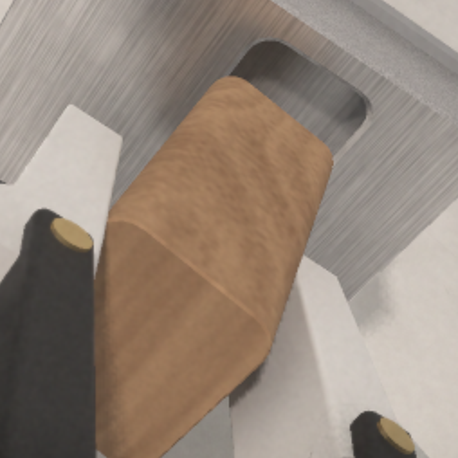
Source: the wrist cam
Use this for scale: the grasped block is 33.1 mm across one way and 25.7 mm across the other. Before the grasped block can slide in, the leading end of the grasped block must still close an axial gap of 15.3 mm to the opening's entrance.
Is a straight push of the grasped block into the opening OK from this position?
Not yet. Swing the grasped block's rear end 10 deg right and 6 deg farther from the camera, pivoting on its tip. Move the grasped block 0.006 m right and 0.001 m closer to the camera. Then guide it straight in.
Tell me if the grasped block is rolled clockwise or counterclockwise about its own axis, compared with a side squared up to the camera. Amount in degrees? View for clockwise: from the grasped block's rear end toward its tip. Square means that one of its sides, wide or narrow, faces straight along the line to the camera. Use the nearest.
Clockwise, 9 deg
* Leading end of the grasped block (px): (229, 176)
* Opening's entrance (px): (268, 135)
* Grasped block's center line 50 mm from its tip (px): (138, 331)
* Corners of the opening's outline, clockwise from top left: (263, 32), (378, 109), (272, 227), (165, 160)
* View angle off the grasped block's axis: 28 deg
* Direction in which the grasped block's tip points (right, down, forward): [0.30, -0.38, 0.87]
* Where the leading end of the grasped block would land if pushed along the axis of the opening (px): (236, 135)
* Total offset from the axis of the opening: 0.006 m
